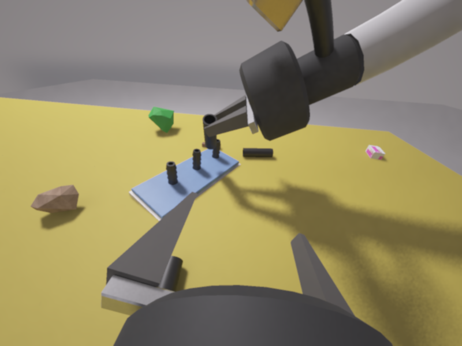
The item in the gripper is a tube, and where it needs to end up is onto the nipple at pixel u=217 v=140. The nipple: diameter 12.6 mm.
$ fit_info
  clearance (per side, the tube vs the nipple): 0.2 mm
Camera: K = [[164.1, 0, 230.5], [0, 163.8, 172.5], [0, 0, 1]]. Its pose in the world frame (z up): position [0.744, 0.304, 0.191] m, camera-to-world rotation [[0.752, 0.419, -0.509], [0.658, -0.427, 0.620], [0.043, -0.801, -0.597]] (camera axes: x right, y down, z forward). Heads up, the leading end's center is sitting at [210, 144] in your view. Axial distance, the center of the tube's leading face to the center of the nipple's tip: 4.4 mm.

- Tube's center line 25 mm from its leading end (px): [210, 133]
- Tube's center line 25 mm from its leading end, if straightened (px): [211, 128]
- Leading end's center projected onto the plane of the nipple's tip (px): [210, 147]

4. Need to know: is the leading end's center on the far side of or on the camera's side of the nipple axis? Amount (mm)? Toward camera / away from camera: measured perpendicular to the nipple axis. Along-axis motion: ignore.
Can't tell exactly from this view: somewhere between 28.0 mm to the camera's side and 15.0 mm to the camera's side. I'd look again from closer, or from another side.

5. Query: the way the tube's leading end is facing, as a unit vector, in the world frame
[-0.37, 0.34, -0.86]

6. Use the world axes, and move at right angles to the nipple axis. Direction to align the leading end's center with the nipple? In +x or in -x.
-x

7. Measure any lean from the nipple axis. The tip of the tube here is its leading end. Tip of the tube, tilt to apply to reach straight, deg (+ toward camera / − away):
26.2°

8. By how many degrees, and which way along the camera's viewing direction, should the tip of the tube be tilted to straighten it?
26.2° toward the camera

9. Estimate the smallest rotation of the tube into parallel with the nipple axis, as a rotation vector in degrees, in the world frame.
[-21, -16, 3]

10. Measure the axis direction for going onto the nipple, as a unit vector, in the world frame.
[-0.12, -0.01, -0.99]

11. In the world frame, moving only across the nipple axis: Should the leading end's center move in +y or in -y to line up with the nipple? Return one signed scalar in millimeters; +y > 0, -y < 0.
+21.4

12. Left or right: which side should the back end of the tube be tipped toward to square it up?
Right
